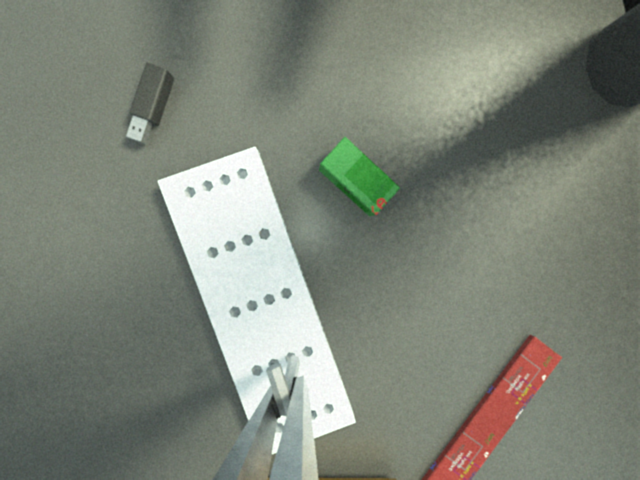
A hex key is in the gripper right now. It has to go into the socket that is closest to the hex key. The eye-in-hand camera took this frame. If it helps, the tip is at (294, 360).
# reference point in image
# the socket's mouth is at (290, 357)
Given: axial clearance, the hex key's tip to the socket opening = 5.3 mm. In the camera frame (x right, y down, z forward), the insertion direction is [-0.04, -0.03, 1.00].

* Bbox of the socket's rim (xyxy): [284, 352, 296, 363]
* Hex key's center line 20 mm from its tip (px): (291, 377)
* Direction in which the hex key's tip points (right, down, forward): [0.00, 0.00, 1.00]
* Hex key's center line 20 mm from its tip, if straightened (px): (292, 378)
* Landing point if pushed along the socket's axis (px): (294, 356)
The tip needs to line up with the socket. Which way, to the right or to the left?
Left
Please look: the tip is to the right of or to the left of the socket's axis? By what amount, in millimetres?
Right, 2.2 mm
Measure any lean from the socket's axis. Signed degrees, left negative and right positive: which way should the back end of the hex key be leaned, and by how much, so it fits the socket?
+3°
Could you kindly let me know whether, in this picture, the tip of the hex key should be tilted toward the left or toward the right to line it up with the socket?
The tip should be tilted toward the left.
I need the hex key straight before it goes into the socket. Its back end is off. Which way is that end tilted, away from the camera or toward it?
Toward the camera.
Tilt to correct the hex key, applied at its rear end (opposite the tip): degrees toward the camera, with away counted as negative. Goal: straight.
-2°
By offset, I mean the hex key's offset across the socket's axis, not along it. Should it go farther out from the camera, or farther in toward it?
Farther out from the camera, 1.0 mm.
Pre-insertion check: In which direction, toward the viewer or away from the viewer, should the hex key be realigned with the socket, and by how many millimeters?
Away from the viewer, 1.0 mm
